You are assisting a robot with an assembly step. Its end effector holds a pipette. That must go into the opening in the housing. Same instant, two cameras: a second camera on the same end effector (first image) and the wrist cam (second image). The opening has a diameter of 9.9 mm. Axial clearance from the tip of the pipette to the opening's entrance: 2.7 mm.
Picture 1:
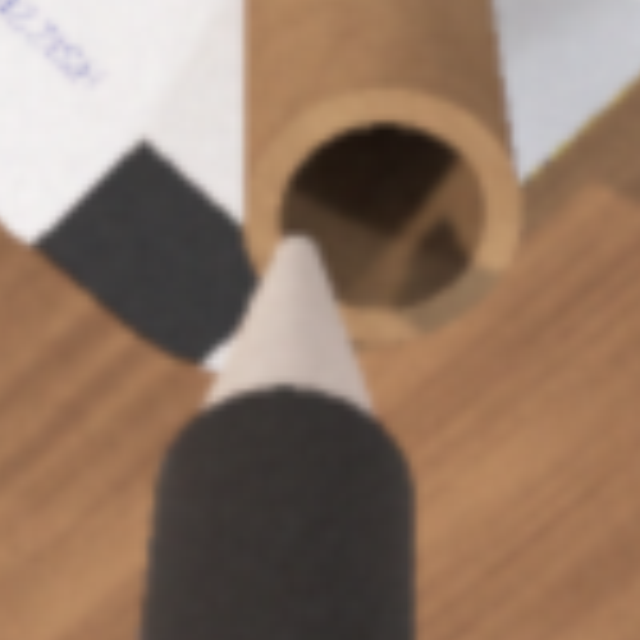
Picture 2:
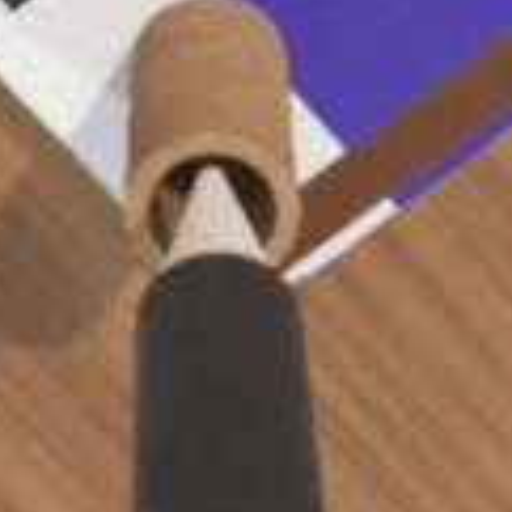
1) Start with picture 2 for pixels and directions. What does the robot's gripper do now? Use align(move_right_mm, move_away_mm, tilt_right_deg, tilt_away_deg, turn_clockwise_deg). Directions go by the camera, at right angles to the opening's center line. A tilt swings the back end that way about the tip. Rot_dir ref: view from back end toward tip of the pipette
align(0.0, 4.1, -1, 2, 0)
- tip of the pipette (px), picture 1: (297, 253)
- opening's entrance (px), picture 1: (382, 218)
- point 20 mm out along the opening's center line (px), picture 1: (396, 424)
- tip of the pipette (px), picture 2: (211, 179)
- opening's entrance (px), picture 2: (212, 213)
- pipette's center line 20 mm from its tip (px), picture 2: (217, 304)
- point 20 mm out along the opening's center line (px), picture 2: (215, 347)
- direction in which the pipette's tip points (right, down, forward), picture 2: [-0.01, -0.51, 0.86]
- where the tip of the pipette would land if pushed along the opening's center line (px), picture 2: (210, 163)
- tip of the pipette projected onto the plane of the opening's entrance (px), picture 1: (296, 228)
